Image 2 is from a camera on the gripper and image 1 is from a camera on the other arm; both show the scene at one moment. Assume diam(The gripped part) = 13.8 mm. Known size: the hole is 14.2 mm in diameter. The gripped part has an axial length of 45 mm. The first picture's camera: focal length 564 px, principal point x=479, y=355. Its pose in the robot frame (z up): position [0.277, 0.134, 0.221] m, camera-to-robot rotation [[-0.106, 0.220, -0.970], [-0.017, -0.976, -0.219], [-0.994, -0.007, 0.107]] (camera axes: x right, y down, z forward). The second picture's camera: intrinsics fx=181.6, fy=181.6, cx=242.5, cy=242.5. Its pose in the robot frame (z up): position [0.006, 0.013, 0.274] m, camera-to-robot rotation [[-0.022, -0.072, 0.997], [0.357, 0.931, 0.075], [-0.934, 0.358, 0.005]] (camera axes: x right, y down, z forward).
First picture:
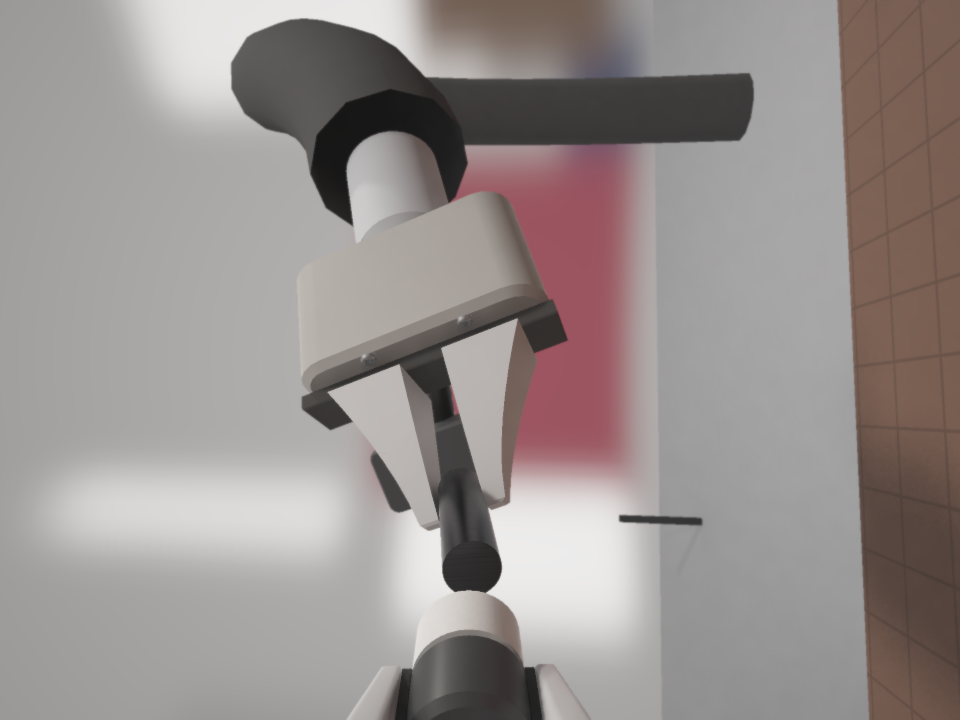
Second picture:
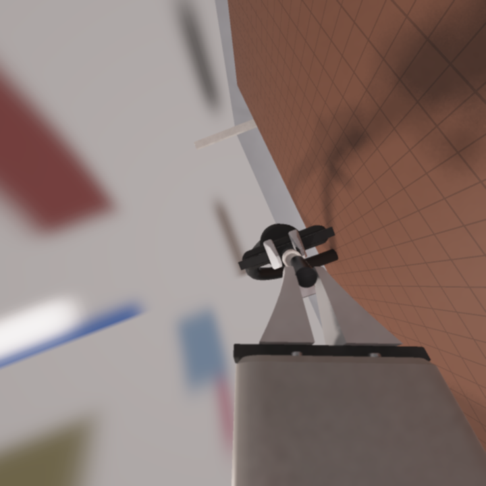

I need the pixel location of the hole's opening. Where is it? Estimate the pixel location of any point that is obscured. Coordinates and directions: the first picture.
x=468, y=636
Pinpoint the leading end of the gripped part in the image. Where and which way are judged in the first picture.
x=472, y=568
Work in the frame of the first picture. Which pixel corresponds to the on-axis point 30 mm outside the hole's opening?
x=468, y=546
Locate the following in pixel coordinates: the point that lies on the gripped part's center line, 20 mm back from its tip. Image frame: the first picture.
x=466, y=527
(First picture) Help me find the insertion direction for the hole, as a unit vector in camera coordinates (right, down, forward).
[0.02, 0.22, -0.98]
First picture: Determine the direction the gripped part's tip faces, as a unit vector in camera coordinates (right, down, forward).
[0.09, 0.17, -0.98]
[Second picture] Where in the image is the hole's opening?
x=292, y=260
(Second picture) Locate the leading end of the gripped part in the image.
x=297, y=263
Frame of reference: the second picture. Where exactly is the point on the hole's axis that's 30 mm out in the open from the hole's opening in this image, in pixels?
x=299, y=267
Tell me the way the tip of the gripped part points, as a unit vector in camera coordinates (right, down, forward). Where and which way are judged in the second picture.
[0.18, -0.10, 0.98]
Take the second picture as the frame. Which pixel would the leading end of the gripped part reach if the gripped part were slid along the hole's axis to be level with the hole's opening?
x=293, y=257
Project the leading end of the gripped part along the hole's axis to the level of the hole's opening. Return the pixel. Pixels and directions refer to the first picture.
x=473, y=645
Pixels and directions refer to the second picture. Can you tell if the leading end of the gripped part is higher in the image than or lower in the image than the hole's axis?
Higher
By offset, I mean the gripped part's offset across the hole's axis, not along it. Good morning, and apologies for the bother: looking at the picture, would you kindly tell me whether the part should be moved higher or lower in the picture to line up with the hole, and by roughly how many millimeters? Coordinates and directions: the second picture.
Lower, by 2 mm
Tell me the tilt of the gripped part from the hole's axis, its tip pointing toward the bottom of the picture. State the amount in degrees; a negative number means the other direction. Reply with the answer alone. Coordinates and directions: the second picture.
+1
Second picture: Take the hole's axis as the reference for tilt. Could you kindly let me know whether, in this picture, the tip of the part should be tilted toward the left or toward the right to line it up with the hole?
The tip should be tilted toward the left.
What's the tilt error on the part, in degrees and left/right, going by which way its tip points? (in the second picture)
5° right
